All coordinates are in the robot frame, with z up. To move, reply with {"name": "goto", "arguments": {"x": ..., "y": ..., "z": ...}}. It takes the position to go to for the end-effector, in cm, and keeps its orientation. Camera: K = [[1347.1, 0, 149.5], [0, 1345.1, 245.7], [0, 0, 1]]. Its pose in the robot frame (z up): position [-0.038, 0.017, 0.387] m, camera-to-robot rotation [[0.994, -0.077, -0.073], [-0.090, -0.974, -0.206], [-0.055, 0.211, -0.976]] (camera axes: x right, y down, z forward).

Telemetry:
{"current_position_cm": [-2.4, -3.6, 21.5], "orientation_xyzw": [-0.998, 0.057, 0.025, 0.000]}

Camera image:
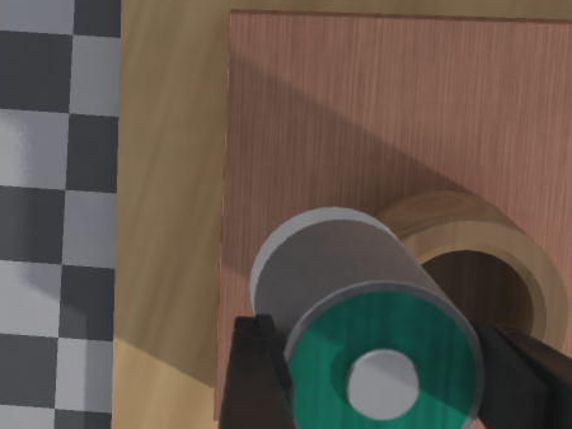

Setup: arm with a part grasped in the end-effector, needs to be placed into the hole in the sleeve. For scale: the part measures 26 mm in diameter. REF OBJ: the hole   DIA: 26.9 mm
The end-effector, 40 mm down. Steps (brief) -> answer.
Now at [-2.4, -3.6, 21.5]
Move by [0.0, 0.0, -4.0]
x: -2.4 + 0.0 = -2.4
y: -3.6 + 0.0 = -3.6
z: 21.5 - 4.0 = 17.5
=> {"name": "goto", "arguments": {"x": -2.4, "y": -3.6, "z": 17.5}}
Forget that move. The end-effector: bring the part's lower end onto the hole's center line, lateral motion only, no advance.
{"name": "goto", "arguments": {"x": 0.3, "y": -5.5, "z": 21.5}}
